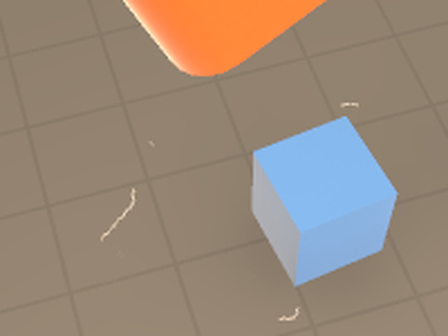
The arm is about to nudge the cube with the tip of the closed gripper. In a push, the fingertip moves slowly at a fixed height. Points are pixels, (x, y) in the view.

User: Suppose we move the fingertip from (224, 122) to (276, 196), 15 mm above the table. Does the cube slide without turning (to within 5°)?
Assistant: No
